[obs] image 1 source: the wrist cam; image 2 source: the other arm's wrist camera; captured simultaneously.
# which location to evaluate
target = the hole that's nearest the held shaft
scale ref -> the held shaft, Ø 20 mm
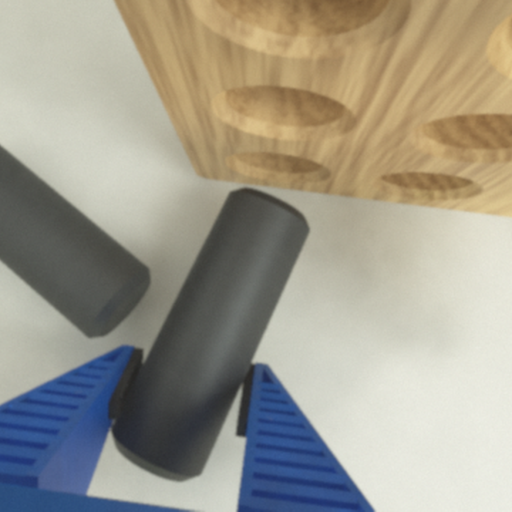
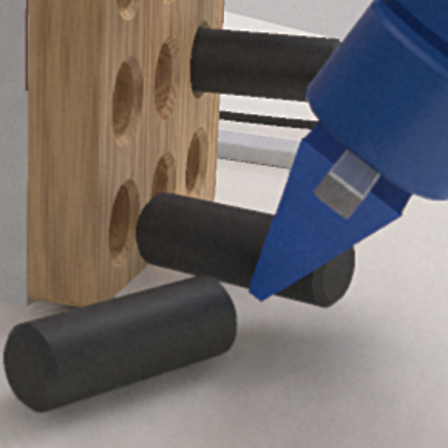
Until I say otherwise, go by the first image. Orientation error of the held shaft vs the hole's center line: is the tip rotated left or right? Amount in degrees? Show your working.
Tip at (273, 204)
50 mm back along its center line: (167, 426)
If it were straight, that would be at (241, 448)
The difference has a component of 76.2 px left
At about 5.01 px/mm, that's 76.2 / 5.01 = 15.2 mm
Its back end leans asin(15.2 / 50) = 18° that way, so its tip points right
Answer: right, 18 degrees
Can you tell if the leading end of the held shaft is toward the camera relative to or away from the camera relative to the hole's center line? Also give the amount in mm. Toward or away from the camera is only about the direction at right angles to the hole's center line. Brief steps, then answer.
The first image: tip at (273, 204), hole at (277, 168)
The second image: tip at (153, 227), hole at (124, 223)
Let g be the gap along the axis, d the offset away from the first image's camera, and s the offset to the right in the first image
s ≈ -0.1 mm
In the first image it looks 8.0 mm out along the axis: 0.96 g + 0.26 d = 8.0
In the second image it looks 0.0 mm across the axis (down is positive): 0.95 d - 0.31 s = 0.0
Solving: g = 8.3 mm, d = 0.0 mm
Answer: 0.0 mm
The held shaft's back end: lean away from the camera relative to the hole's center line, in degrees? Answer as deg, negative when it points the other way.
-1
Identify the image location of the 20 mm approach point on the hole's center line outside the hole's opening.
(266, 256)
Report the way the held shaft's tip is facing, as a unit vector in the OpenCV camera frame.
[0.42, -0.87, 0.27]
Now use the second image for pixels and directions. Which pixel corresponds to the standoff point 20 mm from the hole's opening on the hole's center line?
(195, 232)
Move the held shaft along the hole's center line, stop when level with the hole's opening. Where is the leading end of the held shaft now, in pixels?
(124, 223)
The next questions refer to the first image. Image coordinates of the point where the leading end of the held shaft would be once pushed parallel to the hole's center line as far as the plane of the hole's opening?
(277, 168)
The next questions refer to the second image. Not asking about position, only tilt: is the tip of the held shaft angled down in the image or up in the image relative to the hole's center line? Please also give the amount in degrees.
up, 4 degrees
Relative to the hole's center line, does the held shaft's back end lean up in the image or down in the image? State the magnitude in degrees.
down, 4 degrees
